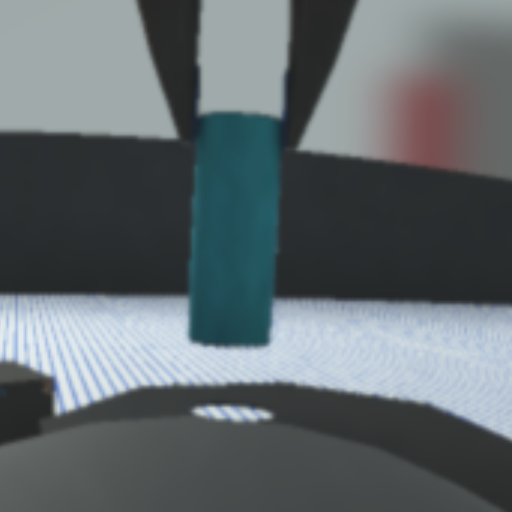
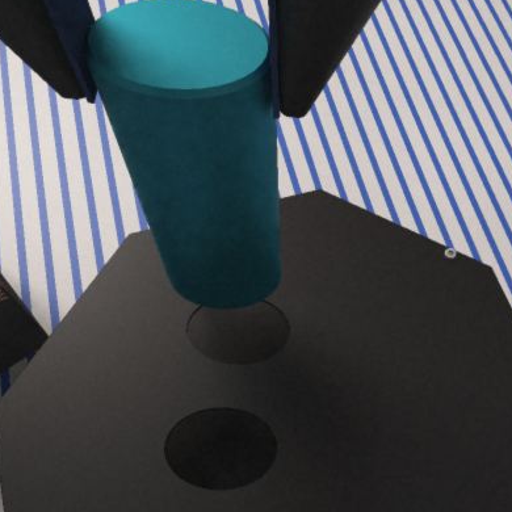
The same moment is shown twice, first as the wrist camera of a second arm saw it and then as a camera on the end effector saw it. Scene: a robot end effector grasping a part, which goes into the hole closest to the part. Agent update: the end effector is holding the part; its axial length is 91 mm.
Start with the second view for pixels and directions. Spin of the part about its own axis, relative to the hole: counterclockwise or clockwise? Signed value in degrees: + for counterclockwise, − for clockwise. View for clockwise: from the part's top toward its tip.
2

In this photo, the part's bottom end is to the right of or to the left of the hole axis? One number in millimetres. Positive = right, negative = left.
-1

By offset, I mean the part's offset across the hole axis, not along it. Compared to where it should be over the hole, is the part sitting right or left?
left

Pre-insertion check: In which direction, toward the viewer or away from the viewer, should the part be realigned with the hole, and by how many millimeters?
Toward the viewer, 8 mm

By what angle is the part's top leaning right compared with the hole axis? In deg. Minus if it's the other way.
0
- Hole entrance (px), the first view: [232, 410]
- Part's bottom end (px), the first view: [228, 343]
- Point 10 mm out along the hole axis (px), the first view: [233, 386]
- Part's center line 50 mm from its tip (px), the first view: [235, 219]
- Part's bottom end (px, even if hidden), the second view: [225, 273]
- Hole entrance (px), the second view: [238, 329]
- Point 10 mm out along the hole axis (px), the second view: [236, 317]
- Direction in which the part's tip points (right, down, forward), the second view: [-0.11, 0.45, 0.89]
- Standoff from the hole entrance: 26 mm
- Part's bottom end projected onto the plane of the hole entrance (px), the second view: [232, 309]
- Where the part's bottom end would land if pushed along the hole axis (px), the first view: [225, 405]
